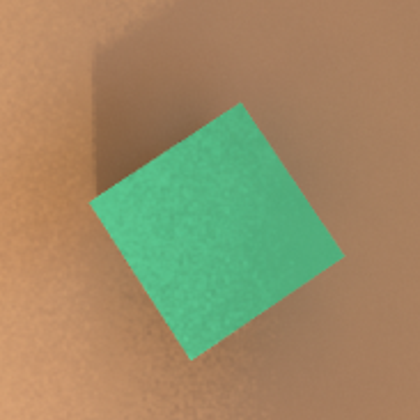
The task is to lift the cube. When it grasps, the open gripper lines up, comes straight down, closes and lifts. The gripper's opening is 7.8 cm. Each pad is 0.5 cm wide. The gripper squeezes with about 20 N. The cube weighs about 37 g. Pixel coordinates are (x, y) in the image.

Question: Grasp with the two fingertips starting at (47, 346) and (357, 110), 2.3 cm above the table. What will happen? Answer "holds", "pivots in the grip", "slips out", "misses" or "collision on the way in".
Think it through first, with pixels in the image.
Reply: Way in: clear.
The fingers overlap it by 1.1 cm from their tips.
Width at the pads: 3.4 cm
Once gripped, the pads press on it head-on.
Weight: about 37 g
Center of mass: (207, 225), 0.1 cm horizontally from the middle of where it's gripped
The pads can hold that.
Answer: holds
